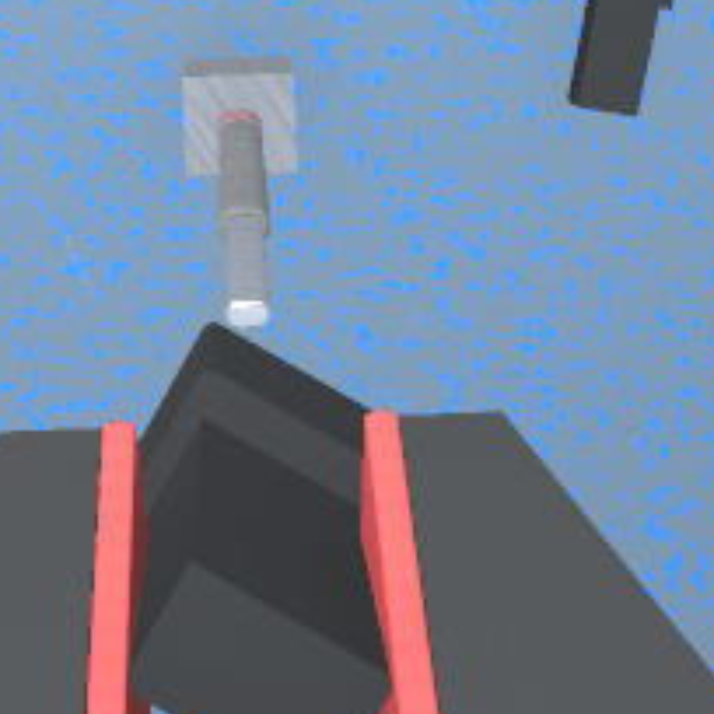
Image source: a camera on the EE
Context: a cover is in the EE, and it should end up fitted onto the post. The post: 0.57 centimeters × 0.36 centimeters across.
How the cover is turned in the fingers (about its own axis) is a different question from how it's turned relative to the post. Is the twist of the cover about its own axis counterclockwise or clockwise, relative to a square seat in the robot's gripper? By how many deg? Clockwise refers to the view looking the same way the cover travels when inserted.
clockwise, 32°

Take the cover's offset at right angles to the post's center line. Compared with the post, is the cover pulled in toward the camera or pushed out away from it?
Pulled in

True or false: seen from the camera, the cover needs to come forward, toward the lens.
False

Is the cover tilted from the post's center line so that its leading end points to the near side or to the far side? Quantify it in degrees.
far side, 6°

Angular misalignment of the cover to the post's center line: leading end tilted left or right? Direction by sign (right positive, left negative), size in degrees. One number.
0

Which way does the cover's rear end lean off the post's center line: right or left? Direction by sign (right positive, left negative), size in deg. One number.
0

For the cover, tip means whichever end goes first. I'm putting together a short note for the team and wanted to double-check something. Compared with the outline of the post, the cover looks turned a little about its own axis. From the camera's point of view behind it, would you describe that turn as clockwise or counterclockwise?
Clockwise

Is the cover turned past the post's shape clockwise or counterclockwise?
clockwise
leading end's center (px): (254, 444)
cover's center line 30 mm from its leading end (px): (258, 626)
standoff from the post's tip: 67.2 mm
